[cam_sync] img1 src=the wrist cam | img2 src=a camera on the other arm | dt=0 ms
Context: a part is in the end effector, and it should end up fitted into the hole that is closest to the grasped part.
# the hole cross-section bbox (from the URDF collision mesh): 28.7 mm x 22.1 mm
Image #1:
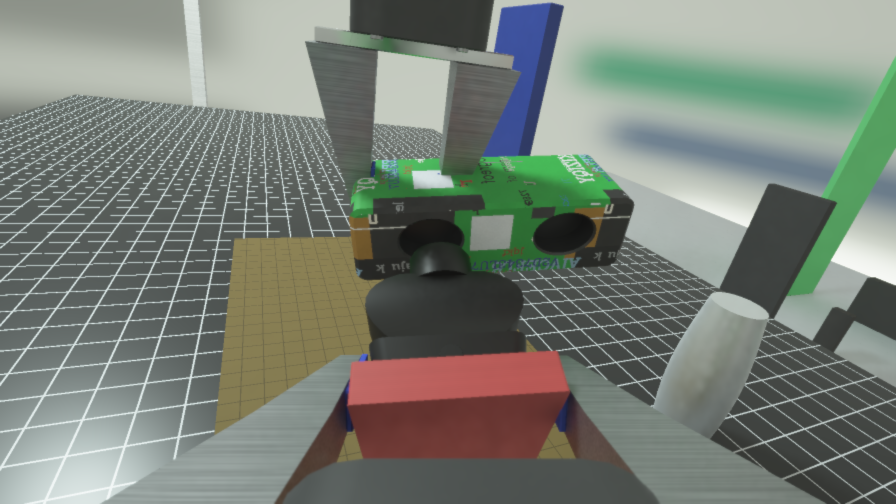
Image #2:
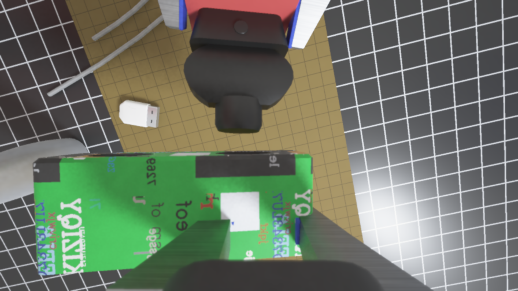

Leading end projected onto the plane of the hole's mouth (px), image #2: (238, 152)
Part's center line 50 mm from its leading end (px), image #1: (449, 359)
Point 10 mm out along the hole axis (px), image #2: (243, 134)
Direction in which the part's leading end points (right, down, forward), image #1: [-0.08, -0.71, 0.70]
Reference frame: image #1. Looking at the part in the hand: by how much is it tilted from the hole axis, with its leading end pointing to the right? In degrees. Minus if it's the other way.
3
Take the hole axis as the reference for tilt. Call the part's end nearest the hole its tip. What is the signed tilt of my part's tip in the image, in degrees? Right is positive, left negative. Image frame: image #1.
3°
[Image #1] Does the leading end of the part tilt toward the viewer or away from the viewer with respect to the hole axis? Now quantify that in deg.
Toward, 9°
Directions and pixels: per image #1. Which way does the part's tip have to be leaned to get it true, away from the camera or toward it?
Away
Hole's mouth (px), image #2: (243, 152)
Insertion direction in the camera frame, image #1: [-0.12, -0.59, 0.80]
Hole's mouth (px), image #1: (431, 241)
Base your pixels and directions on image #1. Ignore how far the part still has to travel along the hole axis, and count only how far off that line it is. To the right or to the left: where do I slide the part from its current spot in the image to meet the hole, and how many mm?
To the left, 3 mm
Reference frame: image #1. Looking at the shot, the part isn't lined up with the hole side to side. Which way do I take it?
Left
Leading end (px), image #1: (439, 256)
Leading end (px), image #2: (238, 131)
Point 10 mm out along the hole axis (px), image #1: (433, 254)
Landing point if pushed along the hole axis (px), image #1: (436, 240)
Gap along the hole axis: 12 mm
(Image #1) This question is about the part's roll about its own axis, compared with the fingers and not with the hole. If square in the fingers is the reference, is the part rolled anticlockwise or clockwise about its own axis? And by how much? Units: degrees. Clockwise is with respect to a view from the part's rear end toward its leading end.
Clockwise, 1°
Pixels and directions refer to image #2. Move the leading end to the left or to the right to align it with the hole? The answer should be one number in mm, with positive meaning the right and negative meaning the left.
2
